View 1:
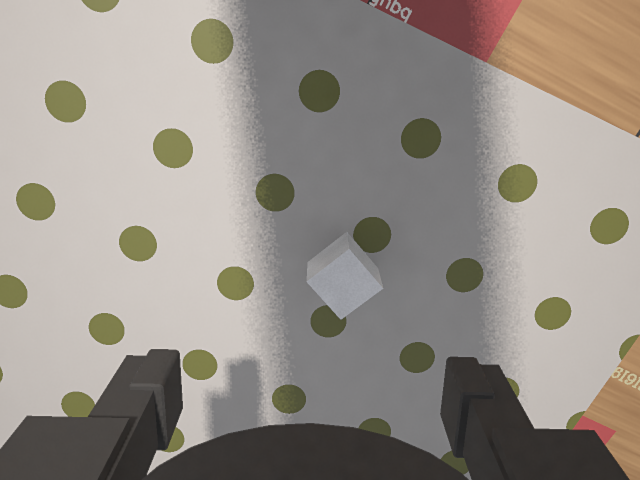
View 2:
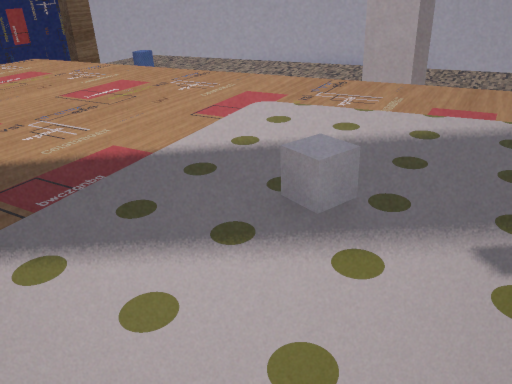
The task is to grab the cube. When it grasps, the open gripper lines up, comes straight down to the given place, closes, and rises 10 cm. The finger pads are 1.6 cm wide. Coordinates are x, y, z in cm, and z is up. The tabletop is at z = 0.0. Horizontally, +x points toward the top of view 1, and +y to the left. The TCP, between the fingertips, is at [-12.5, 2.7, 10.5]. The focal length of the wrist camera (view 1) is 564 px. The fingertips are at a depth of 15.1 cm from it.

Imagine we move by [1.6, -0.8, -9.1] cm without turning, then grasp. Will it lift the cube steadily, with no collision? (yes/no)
no
